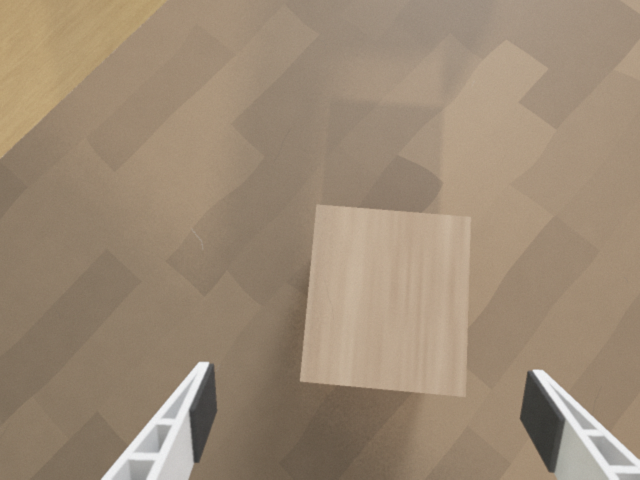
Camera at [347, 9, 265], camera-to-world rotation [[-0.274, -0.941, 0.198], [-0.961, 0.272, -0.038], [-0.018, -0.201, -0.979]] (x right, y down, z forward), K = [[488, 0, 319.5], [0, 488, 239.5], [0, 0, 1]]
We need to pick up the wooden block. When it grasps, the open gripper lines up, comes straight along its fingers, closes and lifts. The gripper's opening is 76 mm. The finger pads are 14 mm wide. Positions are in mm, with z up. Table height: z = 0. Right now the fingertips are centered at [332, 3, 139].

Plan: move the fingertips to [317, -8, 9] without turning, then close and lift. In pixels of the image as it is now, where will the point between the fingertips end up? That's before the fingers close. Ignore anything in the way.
[377, 389]

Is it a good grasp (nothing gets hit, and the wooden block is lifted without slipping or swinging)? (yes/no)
no
